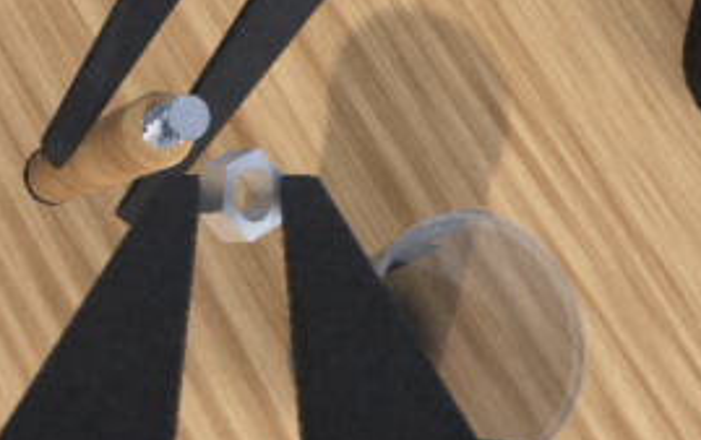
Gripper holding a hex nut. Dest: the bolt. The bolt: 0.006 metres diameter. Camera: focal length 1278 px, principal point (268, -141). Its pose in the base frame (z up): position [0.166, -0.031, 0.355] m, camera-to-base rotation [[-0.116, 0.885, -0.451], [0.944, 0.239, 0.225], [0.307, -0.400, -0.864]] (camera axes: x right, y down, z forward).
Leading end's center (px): (226, 195)
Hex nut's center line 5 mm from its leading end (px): (253, 194)
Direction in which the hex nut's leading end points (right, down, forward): [-0.69, 0.21, 0.69]
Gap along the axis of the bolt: 9 mm
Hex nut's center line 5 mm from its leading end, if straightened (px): (240, 191)
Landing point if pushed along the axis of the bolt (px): (203, 200)
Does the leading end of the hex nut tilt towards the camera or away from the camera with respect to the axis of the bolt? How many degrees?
20° towards
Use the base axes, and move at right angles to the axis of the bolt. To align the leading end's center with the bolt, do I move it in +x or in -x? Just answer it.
-x
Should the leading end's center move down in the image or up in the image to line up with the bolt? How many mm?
11 mm up
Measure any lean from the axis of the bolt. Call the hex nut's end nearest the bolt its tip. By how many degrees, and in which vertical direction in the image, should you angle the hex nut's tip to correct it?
9° down
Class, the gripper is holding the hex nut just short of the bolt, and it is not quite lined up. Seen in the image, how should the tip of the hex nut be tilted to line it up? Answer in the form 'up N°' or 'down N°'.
down 9°
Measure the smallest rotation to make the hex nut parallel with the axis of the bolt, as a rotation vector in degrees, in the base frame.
[22, 1, -2]
